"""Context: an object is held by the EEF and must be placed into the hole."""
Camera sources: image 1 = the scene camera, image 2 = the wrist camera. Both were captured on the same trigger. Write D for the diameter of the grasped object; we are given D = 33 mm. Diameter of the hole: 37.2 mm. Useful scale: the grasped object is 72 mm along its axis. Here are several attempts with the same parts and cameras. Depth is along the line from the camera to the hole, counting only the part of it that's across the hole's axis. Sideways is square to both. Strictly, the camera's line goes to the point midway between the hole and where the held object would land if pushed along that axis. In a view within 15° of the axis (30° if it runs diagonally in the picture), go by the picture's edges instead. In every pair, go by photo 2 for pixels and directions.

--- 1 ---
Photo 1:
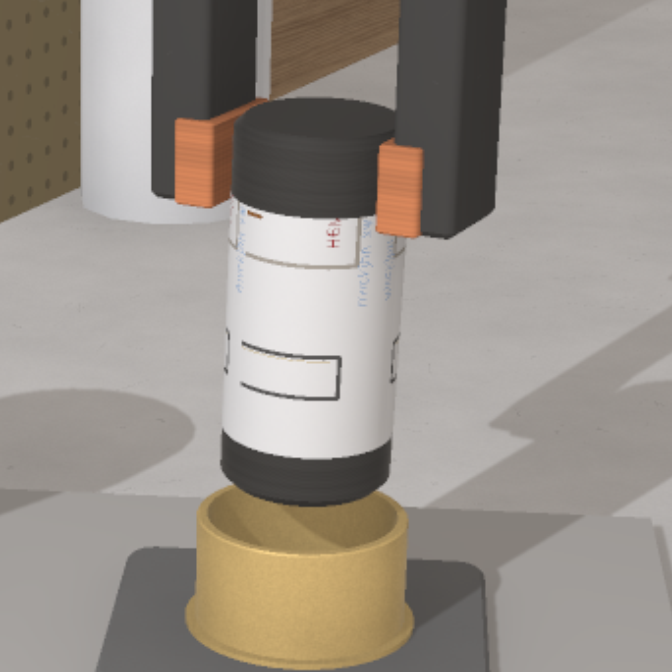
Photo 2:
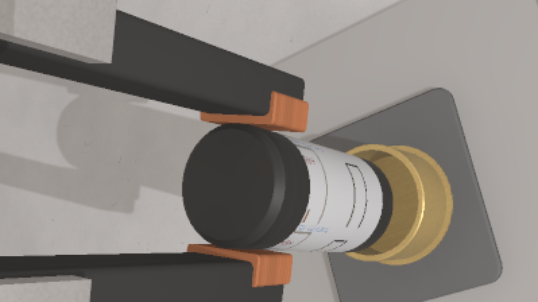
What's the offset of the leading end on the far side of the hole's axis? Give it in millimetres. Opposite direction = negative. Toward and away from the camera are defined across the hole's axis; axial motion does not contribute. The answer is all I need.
4

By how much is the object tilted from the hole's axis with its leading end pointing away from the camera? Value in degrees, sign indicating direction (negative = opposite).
1

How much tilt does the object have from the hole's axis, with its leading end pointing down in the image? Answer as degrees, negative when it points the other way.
2

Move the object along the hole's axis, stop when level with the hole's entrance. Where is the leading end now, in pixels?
(359, 205)

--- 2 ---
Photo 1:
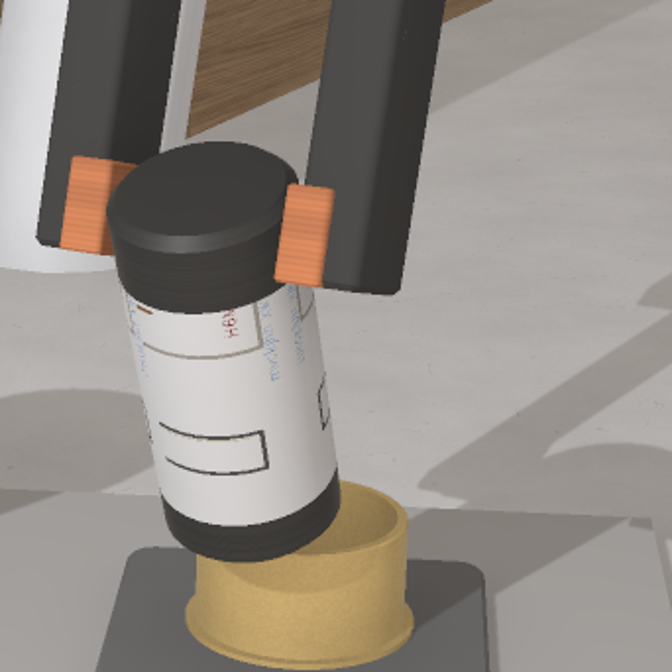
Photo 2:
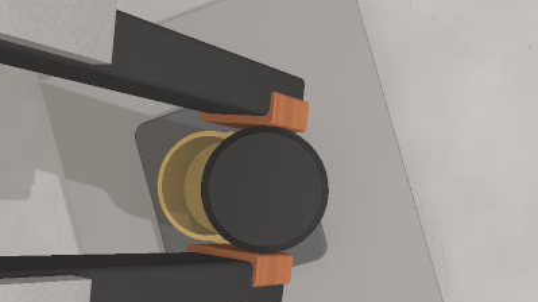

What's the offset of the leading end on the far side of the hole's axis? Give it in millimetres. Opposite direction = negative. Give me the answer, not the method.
-22

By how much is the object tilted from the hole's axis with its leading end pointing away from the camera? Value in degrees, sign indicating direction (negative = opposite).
20

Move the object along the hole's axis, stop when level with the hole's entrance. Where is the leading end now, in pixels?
(264, 191)

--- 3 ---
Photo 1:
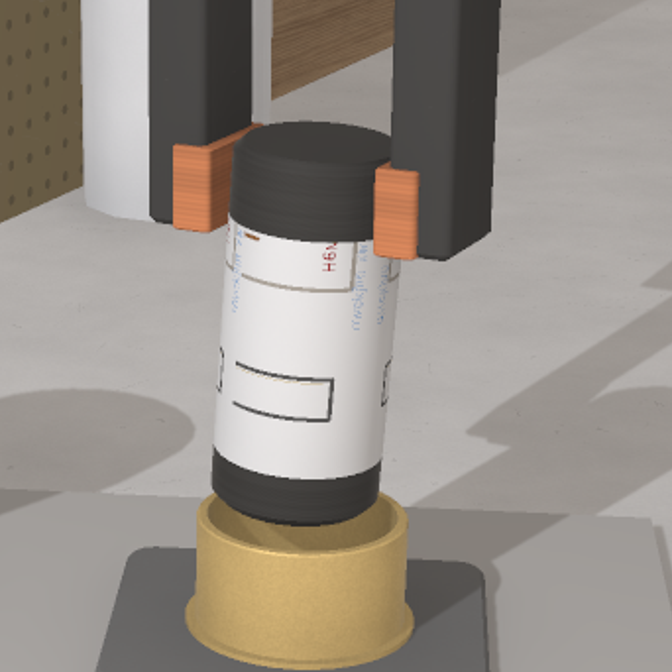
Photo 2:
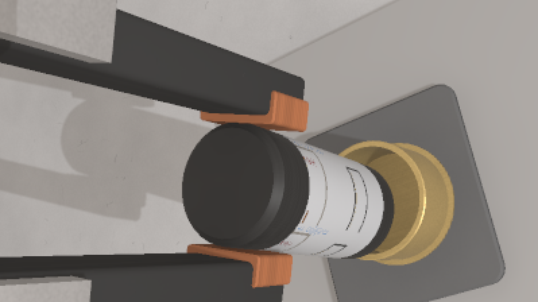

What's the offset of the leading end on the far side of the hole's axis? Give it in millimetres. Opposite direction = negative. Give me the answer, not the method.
5

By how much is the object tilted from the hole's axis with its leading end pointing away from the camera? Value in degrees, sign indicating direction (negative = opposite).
0

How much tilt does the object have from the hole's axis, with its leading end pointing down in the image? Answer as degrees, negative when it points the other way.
3

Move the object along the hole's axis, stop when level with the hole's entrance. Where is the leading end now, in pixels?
(353, 211)

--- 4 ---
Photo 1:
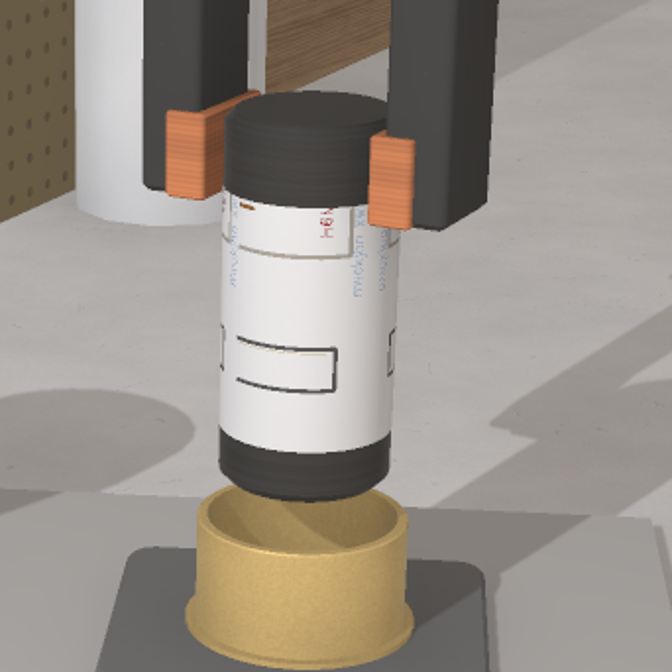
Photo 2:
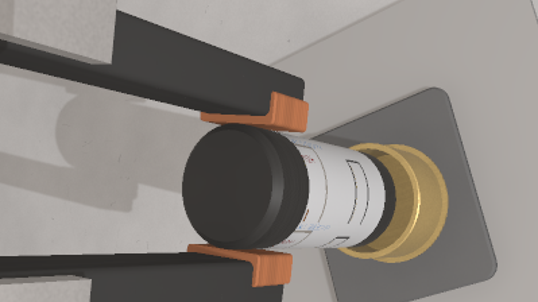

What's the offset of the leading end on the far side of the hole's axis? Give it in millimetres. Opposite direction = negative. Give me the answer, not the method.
0

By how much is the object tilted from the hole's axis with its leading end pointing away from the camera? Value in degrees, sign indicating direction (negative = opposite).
0

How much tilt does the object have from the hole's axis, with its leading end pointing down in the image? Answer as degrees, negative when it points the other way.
0

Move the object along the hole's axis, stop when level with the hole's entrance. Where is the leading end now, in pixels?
(365, 200)

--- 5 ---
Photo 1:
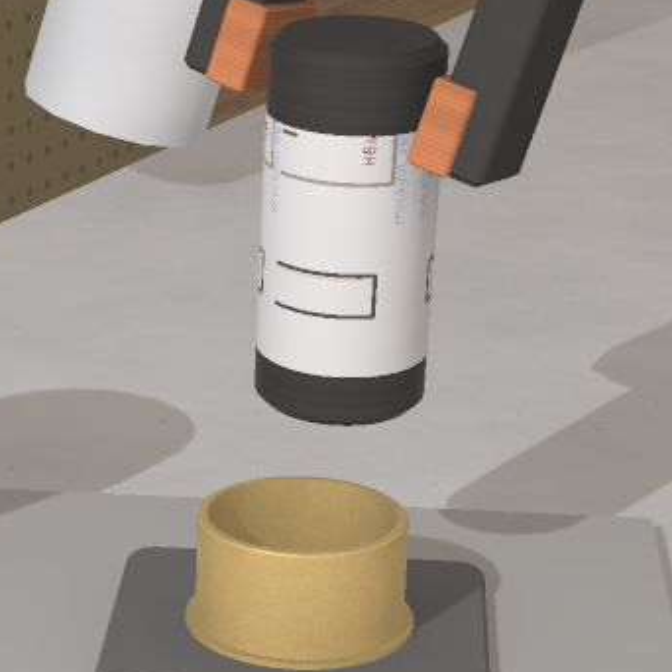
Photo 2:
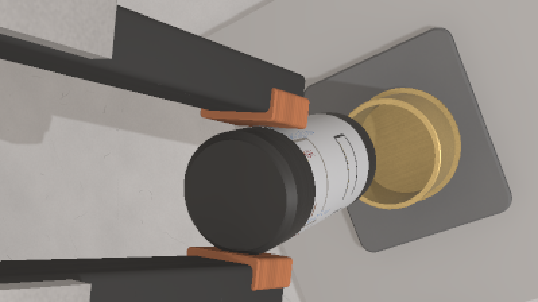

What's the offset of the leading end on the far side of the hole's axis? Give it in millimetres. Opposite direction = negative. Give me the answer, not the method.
11

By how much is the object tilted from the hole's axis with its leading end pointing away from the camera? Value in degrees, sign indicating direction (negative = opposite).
3

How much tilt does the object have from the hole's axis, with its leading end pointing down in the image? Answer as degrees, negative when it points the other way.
1

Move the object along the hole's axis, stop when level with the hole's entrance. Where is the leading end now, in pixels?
(354, 150)
